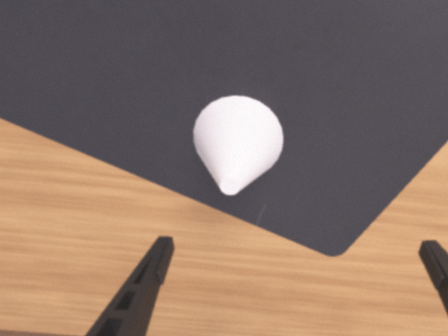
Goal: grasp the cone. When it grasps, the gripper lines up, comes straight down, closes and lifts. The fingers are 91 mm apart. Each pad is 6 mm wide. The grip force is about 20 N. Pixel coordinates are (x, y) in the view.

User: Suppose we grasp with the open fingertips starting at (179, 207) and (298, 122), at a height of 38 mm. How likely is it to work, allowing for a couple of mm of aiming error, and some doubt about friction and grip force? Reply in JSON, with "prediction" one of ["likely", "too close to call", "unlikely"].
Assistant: {"prediction": "likely"}
